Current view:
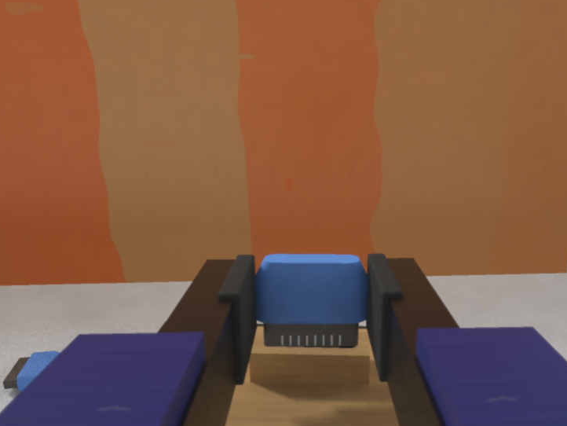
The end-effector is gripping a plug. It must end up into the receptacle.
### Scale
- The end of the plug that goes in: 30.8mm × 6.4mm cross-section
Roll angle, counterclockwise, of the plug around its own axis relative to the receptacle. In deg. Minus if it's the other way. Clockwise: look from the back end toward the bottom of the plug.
5

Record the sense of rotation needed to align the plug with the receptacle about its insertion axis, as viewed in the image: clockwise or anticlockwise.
clockwise

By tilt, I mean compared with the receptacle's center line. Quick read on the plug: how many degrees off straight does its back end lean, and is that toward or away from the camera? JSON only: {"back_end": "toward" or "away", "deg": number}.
{"back_end": "away", "deg": 6}

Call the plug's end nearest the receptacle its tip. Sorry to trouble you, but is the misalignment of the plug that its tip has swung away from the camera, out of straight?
No

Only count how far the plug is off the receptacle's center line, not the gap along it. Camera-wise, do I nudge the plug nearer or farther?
farther
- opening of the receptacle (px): (311, 342)
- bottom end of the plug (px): (311, 342)
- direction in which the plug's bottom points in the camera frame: [-0.03, 0.97, 0.24]
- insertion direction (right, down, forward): [-0.01, 0.94, 0.34]
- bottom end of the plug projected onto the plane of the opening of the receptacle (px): (311, 355)
